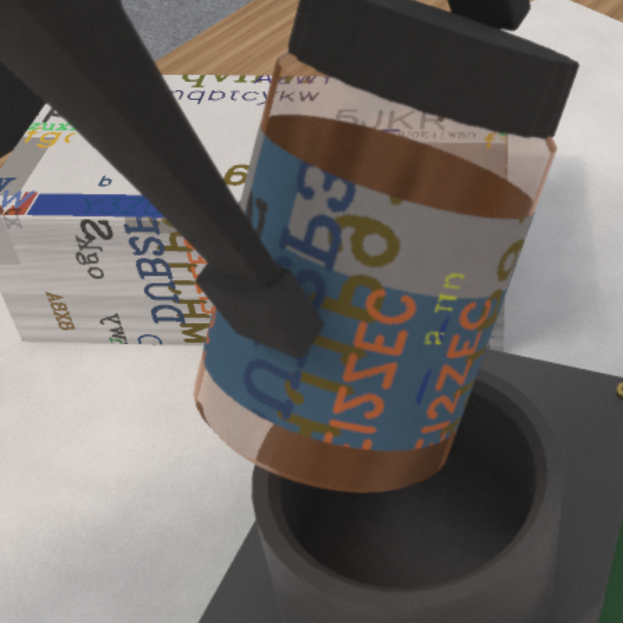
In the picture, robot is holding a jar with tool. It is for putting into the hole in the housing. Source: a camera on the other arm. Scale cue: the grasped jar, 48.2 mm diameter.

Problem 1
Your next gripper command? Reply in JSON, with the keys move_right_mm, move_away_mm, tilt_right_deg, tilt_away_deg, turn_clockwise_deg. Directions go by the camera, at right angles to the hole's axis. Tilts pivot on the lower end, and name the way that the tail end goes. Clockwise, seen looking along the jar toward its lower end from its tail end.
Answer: {"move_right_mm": 14.9, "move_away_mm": -4.5, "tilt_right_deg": -22, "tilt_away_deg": -19, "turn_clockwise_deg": 0}
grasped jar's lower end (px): [322, 422]
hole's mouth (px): [408, 467]
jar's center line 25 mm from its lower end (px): [358, 302]
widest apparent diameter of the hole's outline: 258 px
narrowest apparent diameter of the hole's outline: 206 px
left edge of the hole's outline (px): [278, 486]
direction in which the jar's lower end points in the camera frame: [-0.31, 0.90, 0.32]
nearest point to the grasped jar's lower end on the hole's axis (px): [405, 430]
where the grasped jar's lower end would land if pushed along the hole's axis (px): [328, 460]
